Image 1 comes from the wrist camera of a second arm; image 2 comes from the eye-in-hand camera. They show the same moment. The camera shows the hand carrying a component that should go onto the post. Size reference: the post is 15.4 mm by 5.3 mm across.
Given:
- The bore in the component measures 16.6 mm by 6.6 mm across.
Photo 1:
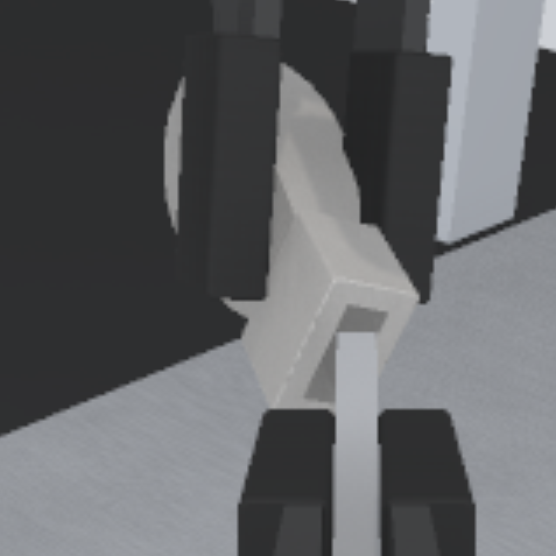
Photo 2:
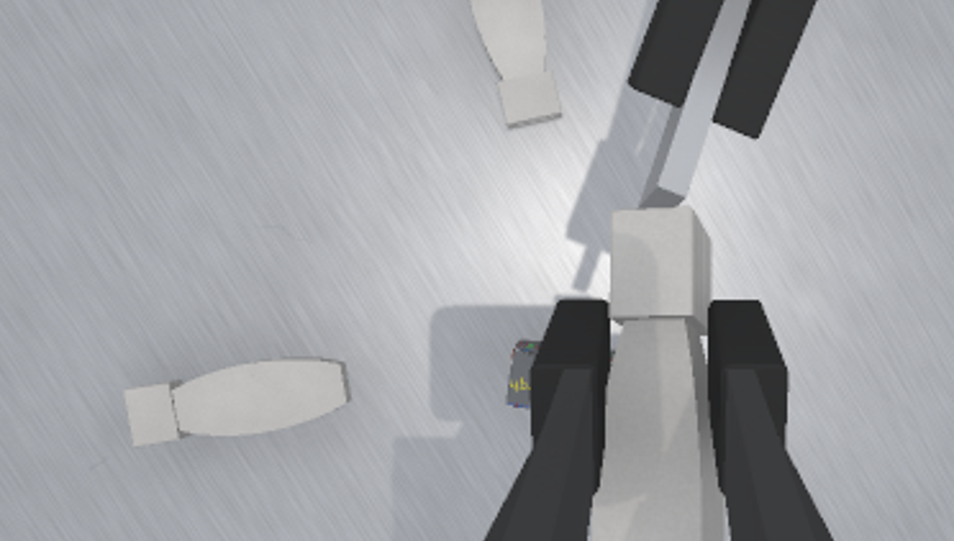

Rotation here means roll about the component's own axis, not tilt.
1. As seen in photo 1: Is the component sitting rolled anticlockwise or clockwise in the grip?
Clockwise
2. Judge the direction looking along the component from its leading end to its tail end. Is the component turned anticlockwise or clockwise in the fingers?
Clockwise
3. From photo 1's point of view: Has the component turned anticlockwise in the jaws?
No
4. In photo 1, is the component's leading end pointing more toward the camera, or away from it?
Toward
